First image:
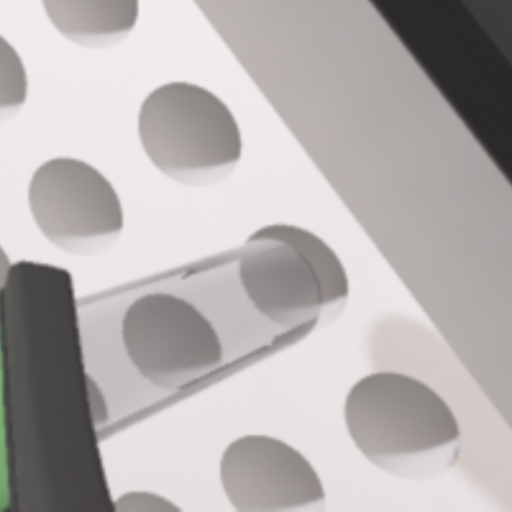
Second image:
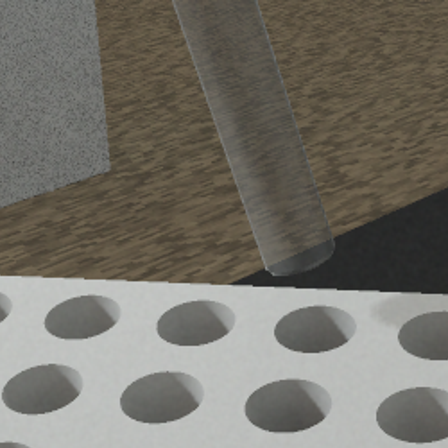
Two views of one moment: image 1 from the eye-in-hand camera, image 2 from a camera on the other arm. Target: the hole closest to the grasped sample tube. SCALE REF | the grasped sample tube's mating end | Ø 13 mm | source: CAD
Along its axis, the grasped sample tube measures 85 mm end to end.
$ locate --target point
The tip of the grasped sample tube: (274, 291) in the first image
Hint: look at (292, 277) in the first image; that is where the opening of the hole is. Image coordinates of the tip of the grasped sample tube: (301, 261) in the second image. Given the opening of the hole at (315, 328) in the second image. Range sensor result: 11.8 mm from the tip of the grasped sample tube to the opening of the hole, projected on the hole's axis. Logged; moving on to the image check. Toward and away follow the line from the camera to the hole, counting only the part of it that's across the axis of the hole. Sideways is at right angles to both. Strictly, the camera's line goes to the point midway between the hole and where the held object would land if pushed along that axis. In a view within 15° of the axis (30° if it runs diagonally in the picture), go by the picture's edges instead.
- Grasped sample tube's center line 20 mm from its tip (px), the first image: (210, 317)
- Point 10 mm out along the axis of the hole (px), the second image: (311, 282)
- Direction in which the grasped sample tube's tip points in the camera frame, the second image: [0.35, 0.82, 0.46]
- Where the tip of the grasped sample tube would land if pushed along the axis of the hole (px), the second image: (306, 316)
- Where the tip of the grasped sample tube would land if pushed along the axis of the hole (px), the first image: (303, 249)
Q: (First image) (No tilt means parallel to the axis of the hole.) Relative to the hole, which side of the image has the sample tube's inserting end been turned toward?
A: Right
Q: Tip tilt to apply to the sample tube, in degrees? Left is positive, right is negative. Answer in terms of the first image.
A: +12°
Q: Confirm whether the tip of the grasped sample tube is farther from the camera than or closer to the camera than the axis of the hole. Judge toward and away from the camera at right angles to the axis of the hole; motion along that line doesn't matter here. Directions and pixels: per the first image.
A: Closer
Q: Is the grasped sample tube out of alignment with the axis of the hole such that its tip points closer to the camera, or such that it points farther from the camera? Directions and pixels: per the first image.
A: Farther
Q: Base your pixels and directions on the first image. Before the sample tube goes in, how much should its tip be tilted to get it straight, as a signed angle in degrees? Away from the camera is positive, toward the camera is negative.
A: -14°
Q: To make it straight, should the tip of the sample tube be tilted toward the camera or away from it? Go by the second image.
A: The tip should be tilted 13° away from the camera.
